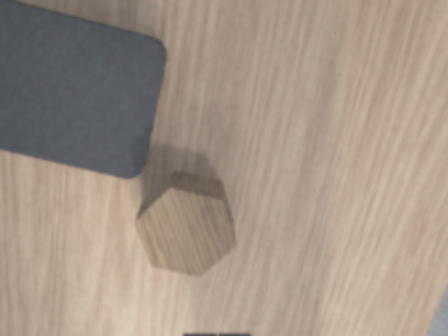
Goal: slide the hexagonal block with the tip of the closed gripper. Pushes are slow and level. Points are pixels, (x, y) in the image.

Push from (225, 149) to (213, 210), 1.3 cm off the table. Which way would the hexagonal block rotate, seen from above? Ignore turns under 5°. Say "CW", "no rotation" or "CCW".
CW
